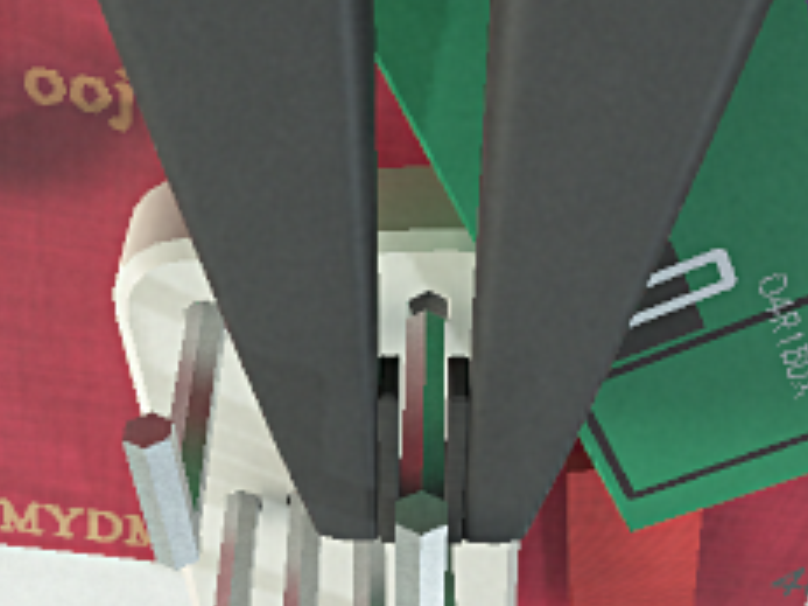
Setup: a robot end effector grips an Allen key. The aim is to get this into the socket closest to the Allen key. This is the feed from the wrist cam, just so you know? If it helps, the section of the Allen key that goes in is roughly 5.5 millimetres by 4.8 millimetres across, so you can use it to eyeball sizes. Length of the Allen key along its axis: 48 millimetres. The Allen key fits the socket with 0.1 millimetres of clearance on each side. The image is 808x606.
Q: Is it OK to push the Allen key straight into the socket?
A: No. Tilt the Allen key's rear end 3° right and 2° closer to the camera, pivoting on its tip. Roll it 2° counterclockwise, as seen from its rear end. Move the Allen key 0.06 cm right and 0.32 cm farther from the camera. Then push it straight in.

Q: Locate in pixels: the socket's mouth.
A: [428, 310]

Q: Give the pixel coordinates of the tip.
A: [425, 325]

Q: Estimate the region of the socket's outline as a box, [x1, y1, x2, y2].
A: [409, 293, 447, 327]

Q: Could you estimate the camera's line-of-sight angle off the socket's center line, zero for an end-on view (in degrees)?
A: 37°

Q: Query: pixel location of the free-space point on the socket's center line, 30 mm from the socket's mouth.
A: [437, 469]

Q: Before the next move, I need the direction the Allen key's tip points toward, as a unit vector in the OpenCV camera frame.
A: [0.02, -0.76, 0.65]

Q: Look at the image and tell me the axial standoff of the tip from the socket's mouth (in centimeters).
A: 0.73 cm

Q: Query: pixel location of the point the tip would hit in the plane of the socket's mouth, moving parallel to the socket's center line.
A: [423, 290]

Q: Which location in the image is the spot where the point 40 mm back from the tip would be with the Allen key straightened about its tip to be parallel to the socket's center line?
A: [437, 563]

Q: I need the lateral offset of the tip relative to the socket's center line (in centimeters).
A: 0.33 cm
